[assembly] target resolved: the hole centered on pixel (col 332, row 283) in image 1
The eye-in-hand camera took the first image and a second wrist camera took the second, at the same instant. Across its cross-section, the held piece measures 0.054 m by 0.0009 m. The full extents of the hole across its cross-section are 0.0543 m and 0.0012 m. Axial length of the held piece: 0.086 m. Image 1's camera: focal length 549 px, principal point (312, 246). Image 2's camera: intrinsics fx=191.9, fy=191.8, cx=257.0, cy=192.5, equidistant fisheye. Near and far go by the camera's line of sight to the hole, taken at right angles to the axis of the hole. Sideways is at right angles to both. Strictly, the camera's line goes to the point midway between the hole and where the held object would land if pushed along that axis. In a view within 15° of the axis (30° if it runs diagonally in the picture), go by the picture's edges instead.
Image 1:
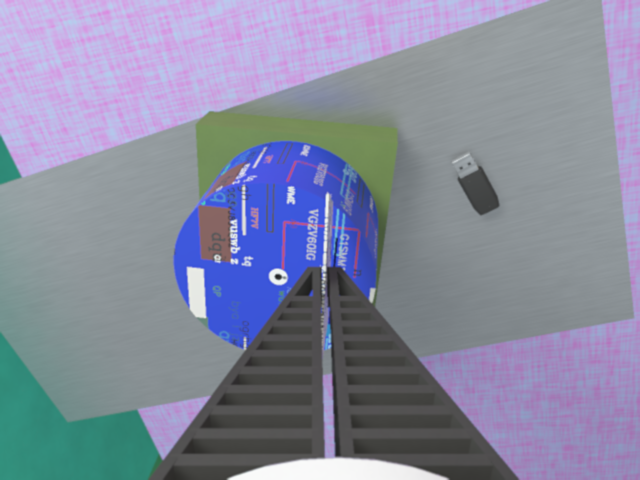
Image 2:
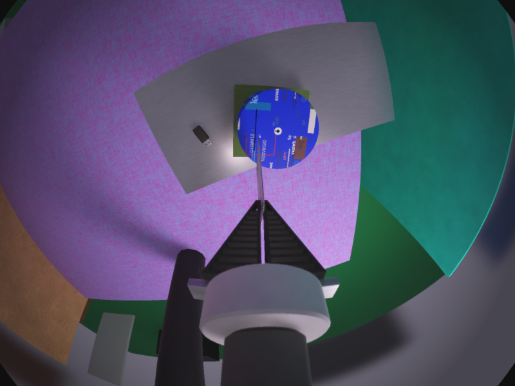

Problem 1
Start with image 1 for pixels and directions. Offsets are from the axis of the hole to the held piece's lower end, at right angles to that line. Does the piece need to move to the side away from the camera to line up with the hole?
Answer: Yes
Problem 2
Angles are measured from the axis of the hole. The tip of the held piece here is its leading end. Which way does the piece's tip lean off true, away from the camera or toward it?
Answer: Away
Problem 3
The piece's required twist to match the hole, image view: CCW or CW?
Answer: CW
